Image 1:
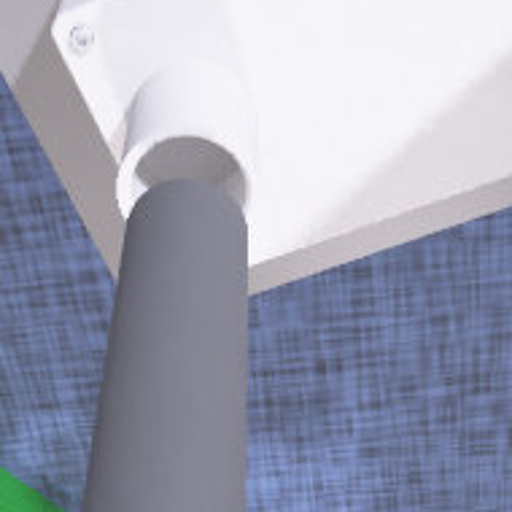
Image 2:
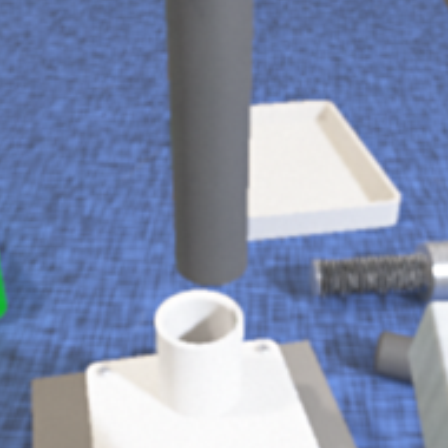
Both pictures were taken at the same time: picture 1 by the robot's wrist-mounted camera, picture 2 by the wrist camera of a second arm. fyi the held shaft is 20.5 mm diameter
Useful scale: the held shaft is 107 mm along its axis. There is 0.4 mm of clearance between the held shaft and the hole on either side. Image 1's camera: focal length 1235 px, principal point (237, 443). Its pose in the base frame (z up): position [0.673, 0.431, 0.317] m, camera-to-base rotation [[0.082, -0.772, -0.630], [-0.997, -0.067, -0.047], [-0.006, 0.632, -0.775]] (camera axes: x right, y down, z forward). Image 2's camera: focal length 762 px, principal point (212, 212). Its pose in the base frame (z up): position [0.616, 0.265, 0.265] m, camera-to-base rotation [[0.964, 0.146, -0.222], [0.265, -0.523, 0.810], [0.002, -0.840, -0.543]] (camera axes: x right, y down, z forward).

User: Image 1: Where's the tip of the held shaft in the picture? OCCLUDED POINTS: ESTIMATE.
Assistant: (187, 227)
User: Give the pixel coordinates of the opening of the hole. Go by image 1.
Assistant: (188, 192)
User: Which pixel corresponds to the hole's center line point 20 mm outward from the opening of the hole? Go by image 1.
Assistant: (184, 248)
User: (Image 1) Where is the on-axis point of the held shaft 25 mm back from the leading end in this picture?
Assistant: (180, 310)
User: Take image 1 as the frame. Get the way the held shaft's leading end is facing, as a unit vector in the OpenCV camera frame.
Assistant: [0.01, -0.64, 0.77]
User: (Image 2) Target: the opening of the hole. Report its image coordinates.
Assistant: (199, 318)
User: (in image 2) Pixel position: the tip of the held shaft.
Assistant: (211, 269)
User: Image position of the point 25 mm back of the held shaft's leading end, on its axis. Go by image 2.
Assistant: (210, 193)
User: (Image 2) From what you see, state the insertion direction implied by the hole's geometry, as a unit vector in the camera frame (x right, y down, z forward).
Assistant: [0.00, 0.84, 0.54]
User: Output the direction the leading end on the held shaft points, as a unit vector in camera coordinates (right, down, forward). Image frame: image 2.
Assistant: [0.01, 0.84, 0.54]
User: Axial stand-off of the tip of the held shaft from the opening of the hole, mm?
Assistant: 19.6 mm
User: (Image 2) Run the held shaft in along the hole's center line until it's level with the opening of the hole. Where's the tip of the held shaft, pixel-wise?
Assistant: (211, 321)
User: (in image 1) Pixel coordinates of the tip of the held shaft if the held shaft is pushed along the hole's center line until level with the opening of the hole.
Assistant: (191, 173)
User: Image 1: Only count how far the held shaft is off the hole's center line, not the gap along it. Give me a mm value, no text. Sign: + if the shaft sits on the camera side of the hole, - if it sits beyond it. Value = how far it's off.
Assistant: 3.8
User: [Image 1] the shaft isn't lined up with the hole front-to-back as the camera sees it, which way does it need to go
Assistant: back, away from the camera
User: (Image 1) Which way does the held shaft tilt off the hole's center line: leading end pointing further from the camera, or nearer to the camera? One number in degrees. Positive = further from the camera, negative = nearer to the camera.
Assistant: -1
